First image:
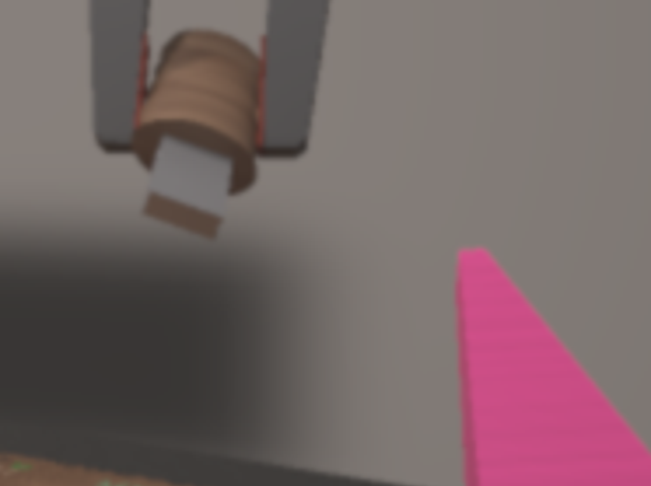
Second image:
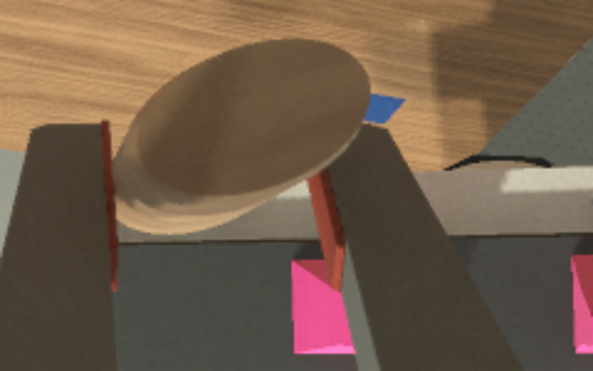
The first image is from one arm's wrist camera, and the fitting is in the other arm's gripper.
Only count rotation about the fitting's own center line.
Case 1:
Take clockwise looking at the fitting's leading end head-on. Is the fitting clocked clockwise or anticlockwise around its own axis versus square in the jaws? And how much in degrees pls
Clockwise, 20°
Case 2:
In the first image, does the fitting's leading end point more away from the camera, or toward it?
Toward
